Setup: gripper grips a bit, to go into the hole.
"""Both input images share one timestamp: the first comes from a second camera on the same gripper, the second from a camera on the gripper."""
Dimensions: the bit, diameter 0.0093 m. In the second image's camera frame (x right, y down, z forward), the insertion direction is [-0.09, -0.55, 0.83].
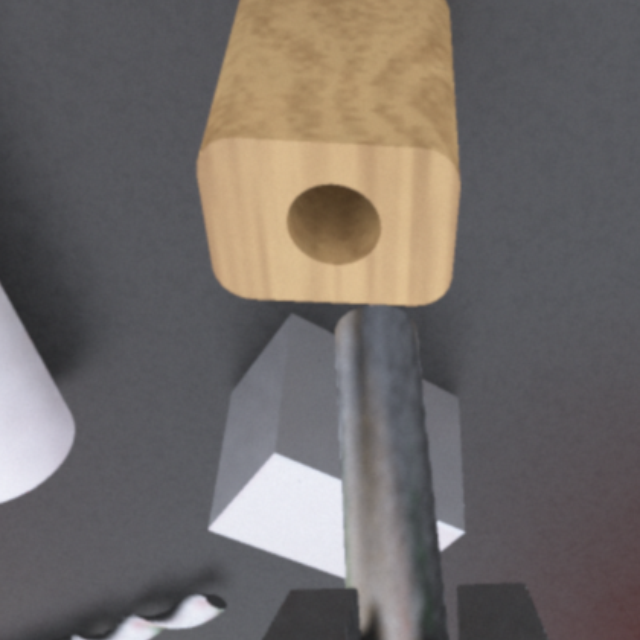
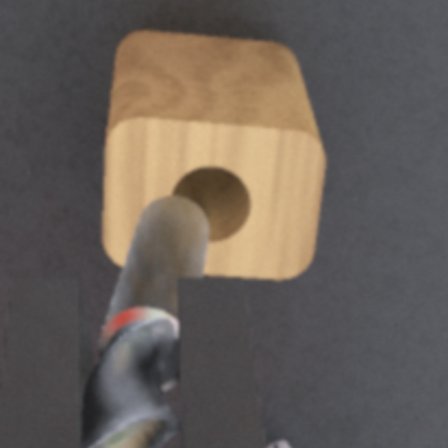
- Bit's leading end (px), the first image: (375, 327)
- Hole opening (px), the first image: (334, 226)
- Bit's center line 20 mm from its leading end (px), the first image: (386, 474)
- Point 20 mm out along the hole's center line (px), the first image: (324, 337)
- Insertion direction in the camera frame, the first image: [-0.03, -0.80, 0.61]
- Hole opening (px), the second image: (210, 204)
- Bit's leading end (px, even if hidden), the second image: (173, 228)
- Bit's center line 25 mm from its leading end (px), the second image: (158, 294)
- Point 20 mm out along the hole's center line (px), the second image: (215, 265)
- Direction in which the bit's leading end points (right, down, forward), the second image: [-0.02, -0.45, 0.89]
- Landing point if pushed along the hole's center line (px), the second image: (173, 184)
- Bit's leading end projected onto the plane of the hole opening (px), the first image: (378, 245)
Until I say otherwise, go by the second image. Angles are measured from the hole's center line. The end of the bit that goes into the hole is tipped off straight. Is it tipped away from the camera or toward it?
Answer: away
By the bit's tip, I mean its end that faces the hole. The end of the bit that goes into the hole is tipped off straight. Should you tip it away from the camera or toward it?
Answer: toward
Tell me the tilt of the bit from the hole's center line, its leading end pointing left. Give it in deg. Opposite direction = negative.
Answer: -4
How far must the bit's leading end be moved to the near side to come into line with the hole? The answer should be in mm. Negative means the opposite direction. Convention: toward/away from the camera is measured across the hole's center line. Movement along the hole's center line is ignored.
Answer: -3
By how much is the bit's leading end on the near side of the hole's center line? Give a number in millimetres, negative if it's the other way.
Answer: 3
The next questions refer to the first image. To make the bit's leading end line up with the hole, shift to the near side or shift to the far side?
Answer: Near side
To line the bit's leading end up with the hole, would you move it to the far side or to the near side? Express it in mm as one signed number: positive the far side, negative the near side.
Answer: -2
